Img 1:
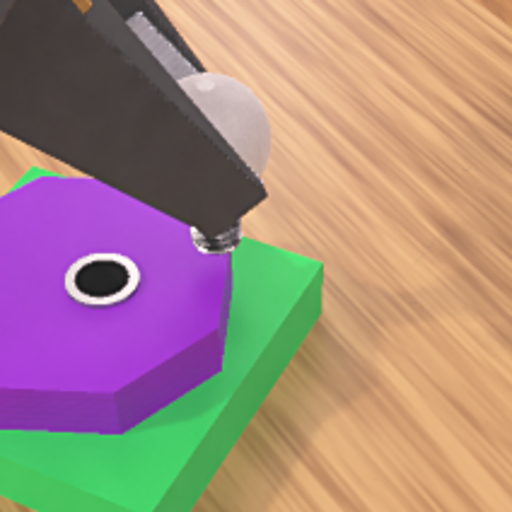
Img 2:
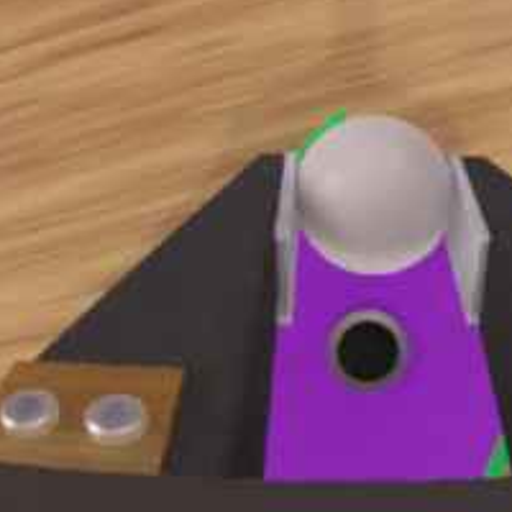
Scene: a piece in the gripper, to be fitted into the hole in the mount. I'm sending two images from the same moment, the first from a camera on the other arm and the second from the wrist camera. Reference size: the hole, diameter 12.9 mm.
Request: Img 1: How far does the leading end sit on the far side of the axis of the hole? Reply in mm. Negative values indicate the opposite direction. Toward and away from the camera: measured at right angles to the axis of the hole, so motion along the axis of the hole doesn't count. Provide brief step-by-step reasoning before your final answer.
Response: Leading end at [217, 238], hole at [102, 278]
Gap along the axis ≈ 3.9 mm
Pushed straight in, it lands at [218, 251]
Its miss has a component of 13.9 px away from the camera
Scale that way ≈ 2.95 px/mm
Offset = 13.9 / 2.95 = 4.7 mm
Final answer: 4.7

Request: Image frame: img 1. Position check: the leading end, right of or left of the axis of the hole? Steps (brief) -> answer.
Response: Leading end at [217, 238], hole at [102, 278]
Gap along the axis ≈ 3.9 mm
Pushed straight in, it lands at [218, 251]
Its miss has a component of 118.6 px right
Scale that way ≈ 4.29 px/mm
Offset = 118.6 / 4.29 = 27.6 mm
Final answer: right
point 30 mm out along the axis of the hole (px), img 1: [82, 172]
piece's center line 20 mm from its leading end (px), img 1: [211, 168]
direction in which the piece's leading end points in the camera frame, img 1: [0.00, 0.58, 0.82]
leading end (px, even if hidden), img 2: [366, 215]
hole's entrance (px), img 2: [368, 351]
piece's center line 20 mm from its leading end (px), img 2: [371, 201]
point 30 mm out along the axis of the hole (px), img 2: [377, 361]
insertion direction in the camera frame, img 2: [0.00, 0.13, 0.99]
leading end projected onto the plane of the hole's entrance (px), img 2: [365, 217]

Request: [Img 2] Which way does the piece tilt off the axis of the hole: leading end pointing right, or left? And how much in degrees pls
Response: 0°
